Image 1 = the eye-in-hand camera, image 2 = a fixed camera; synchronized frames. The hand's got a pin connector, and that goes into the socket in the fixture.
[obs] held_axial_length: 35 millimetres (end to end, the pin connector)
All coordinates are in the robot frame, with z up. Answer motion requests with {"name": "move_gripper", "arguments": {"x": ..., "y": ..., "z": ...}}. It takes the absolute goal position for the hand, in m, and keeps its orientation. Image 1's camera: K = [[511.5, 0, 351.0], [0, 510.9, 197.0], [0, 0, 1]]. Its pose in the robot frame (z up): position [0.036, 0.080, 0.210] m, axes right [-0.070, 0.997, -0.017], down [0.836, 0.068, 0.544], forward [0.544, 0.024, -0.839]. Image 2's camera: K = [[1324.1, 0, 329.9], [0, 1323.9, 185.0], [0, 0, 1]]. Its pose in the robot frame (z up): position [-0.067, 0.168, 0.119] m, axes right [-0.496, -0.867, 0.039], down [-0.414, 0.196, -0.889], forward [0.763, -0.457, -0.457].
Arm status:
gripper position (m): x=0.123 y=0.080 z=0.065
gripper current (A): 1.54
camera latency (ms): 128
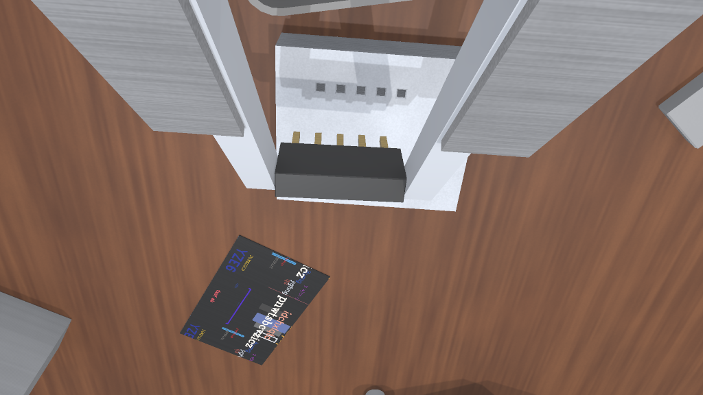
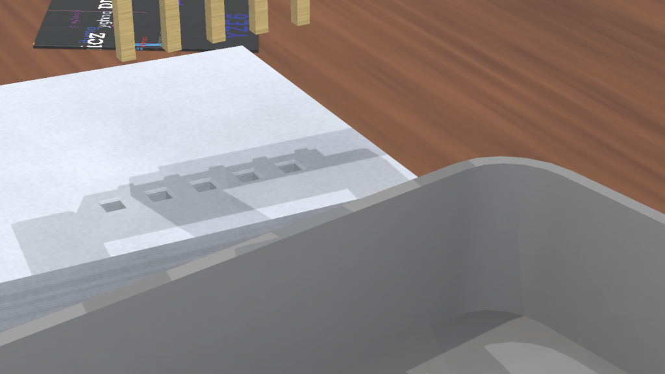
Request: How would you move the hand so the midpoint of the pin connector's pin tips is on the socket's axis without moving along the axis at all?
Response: {"name": "move_gripper", "arguments": {"x": 0.113, "y": 0.087, "z": 0.065}}
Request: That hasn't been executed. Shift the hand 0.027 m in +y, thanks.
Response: {"name": "move_gripper", "arguments": {"x": 0.123, "y": 0.107, "z": 0.065}}
